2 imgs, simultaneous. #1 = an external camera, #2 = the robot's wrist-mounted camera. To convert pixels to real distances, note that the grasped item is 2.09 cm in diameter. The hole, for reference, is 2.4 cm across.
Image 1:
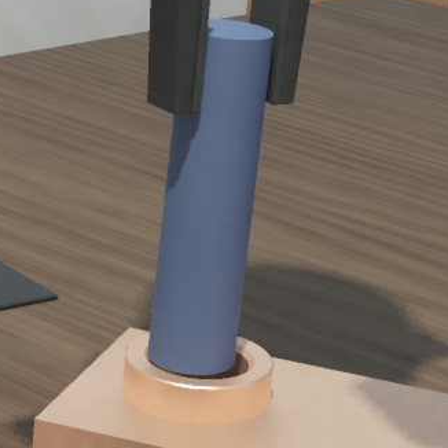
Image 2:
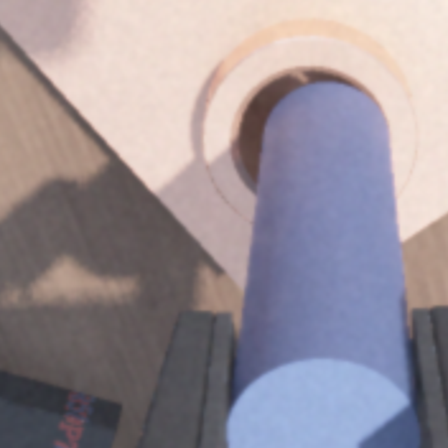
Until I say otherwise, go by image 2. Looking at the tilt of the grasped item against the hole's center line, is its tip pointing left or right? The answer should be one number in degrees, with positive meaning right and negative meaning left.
+1

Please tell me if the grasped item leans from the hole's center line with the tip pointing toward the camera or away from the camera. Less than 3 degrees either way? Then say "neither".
neither

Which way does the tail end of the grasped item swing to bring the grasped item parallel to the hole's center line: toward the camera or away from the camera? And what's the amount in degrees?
0 degrees

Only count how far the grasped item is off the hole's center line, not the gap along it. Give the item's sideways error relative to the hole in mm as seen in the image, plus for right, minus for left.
+3 mm

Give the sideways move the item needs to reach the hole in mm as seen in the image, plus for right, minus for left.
-3 mm
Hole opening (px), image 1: x=199, y=356
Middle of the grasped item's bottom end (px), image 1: x=191, y=357
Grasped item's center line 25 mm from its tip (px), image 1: x=202, y=258
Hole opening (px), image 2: x=310, y=144
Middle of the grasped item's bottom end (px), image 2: x=326, y=143
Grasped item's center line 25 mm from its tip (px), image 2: x=326, y=211
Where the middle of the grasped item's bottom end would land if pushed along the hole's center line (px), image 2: x=326, y=142
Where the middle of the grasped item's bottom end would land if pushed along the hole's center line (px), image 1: x=190, y=358

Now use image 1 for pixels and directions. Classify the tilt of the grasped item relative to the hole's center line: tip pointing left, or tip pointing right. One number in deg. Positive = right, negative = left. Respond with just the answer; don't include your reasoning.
-1

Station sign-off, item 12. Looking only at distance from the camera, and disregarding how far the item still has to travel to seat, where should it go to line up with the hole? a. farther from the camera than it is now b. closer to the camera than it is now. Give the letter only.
a
